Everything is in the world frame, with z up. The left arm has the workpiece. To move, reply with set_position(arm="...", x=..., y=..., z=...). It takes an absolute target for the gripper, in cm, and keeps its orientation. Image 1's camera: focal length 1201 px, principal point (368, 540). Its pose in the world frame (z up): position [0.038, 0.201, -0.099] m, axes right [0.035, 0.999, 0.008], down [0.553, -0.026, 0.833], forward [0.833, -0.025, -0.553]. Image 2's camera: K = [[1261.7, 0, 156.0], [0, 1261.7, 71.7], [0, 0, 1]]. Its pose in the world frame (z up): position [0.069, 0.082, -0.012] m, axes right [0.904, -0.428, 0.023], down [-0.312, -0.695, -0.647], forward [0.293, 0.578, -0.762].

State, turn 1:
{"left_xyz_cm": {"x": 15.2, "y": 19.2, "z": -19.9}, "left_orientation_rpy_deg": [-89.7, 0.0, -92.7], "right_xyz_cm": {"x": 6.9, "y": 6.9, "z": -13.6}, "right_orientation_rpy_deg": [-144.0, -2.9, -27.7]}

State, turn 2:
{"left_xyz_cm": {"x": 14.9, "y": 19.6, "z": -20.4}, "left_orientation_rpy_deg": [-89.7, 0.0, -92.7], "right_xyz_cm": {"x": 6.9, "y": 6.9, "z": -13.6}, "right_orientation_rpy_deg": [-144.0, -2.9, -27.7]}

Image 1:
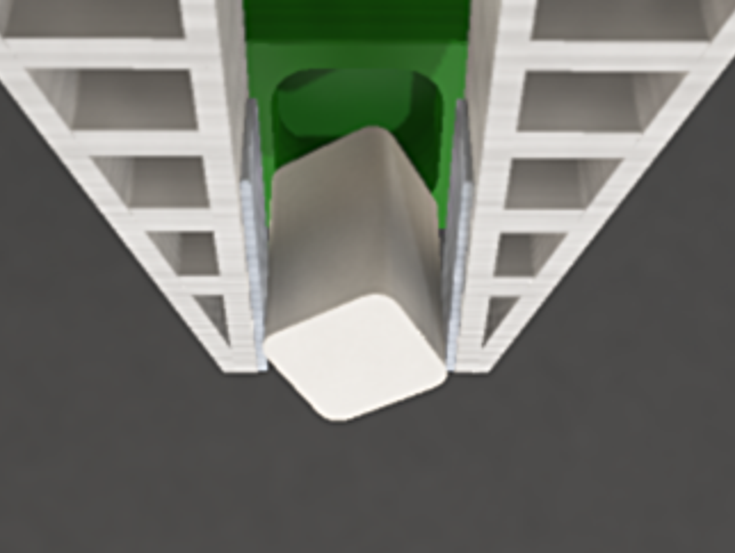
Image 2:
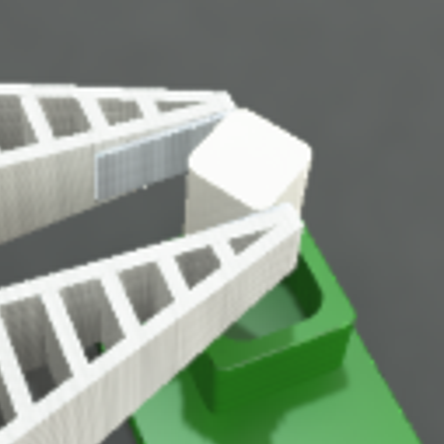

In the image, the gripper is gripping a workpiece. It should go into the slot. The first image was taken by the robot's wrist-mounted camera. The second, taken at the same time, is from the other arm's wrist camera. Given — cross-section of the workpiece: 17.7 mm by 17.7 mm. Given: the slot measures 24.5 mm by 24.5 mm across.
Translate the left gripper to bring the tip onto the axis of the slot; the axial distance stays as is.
set_position(arm="left", x=15.4, y=19.6, z=-20.4)
